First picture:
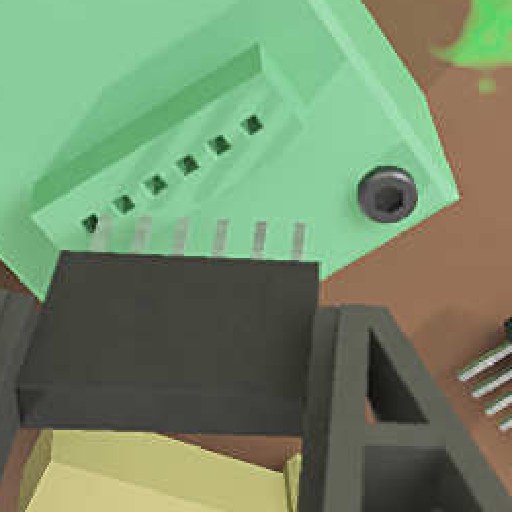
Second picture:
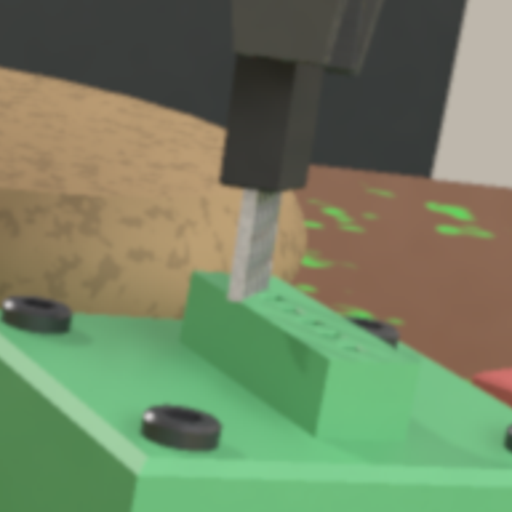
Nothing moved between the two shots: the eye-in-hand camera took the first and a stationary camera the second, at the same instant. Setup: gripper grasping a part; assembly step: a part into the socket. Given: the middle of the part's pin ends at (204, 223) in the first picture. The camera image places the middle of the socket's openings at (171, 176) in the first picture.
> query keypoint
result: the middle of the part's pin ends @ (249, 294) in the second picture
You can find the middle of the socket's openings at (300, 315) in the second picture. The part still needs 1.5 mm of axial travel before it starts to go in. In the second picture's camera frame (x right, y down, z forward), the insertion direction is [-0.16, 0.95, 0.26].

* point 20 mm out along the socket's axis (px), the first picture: (172, 294)
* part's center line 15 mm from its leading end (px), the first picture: (183, 320)
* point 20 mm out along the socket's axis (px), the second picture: (347, 67)
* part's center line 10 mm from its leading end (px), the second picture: (267, 167)
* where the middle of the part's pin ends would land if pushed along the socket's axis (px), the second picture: (245, 311)
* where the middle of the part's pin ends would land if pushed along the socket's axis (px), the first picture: (204, 215)
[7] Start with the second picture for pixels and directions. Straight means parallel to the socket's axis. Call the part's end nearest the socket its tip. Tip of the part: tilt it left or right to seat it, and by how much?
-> Left by 2.3°
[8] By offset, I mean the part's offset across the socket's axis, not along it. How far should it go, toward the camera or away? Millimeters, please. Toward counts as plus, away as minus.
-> -2.4 mm
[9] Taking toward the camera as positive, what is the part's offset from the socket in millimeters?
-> 2.4 mm
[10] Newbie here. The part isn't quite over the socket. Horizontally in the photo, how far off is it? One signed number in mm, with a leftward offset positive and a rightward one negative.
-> +4.3 mm
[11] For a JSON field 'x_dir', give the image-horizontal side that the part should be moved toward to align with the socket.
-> right
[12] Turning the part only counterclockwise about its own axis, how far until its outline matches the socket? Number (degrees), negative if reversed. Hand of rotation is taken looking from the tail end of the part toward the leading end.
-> 33.9
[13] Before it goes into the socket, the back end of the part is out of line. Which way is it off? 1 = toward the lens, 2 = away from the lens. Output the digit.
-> 2
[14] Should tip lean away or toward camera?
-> away
